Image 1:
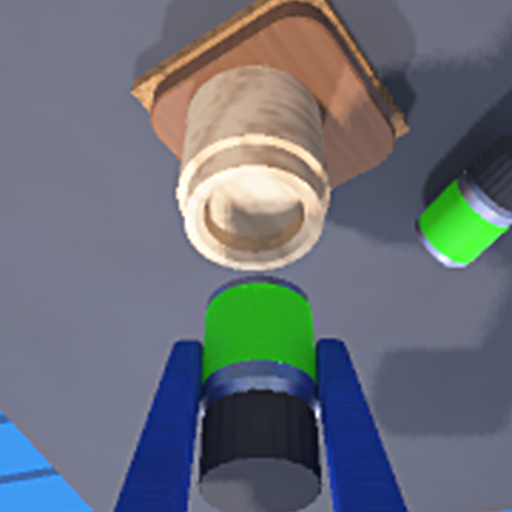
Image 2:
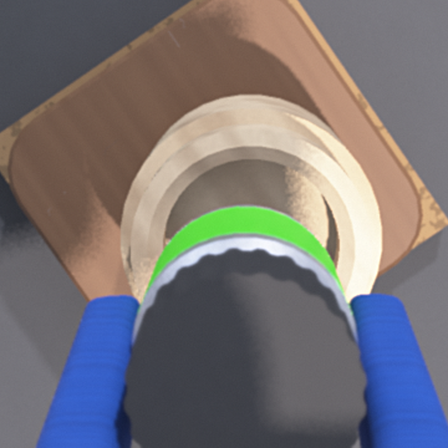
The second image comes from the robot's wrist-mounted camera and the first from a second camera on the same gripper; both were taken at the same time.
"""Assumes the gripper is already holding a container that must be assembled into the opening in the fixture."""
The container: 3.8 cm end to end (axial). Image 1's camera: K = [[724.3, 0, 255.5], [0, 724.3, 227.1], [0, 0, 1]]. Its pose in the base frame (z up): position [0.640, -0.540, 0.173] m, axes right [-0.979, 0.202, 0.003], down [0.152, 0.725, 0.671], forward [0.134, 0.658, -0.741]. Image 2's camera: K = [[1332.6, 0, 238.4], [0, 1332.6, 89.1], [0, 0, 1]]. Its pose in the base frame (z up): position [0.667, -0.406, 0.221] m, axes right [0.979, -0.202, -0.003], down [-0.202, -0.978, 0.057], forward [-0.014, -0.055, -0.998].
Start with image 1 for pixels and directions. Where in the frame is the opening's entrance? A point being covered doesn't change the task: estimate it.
(254, 221)
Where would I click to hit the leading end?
(258, 303)
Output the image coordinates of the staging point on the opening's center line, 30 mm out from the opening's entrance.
(254, 326)
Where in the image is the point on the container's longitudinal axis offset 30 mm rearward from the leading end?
(259, 441)
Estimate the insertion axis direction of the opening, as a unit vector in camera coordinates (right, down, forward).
[0.00, -0.67, 0.74]
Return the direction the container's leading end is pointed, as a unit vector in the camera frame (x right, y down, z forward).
[0.00, -0.68, 0.73]
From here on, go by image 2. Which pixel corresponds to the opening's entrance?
(251, 249)
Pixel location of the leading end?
(244, 295)
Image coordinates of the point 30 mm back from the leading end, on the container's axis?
(245, 366)
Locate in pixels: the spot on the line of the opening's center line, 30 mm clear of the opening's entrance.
(253, 300)
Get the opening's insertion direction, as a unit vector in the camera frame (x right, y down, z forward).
[0.00, -0.06, 1.00]
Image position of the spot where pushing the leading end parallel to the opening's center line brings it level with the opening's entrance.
(244, 254)
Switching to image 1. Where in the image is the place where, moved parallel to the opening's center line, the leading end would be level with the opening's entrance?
(258, 219)
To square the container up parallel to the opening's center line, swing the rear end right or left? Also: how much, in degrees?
0 deg
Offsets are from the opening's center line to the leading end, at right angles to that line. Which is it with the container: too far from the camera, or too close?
Too close to the camera, 0.6 mm.
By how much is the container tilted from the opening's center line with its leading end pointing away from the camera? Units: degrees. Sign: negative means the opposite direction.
-1
